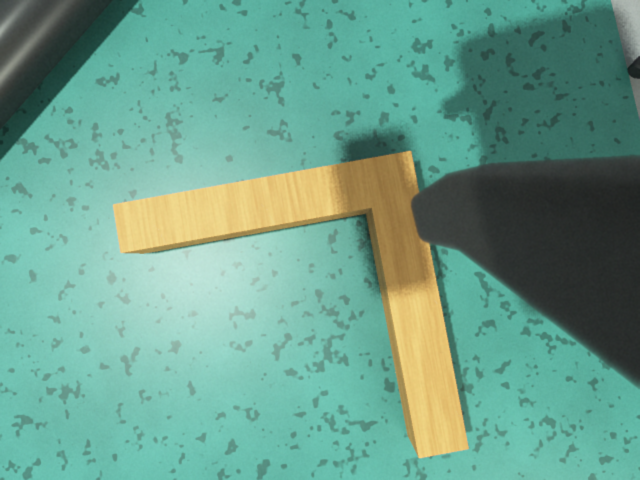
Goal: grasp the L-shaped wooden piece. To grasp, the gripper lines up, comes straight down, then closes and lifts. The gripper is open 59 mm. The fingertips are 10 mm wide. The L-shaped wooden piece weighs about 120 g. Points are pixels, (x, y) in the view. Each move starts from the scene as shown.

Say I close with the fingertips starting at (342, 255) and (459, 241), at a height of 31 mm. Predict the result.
The fingers miss it, and close on air.

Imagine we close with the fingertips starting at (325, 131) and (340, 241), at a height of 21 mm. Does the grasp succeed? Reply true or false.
true

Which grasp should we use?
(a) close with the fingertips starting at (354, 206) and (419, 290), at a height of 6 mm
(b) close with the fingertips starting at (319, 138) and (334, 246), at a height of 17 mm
(b)

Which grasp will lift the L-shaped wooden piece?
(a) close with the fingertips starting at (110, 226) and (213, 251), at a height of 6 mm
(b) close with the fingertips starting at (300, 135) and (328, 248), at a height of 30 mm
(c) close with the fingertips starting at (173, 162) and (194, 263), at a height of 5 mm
(c)

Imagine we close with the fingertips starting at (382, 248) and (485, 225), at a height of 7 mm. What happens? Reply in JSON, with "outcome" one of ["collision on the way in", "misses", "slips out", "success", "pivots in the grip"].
{"outcome": "collision on the way in"}

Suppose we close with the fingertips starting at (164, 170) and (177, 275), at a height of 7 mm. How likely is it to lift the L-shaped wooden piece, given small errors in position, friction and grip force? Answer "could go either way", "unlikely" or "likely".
likely
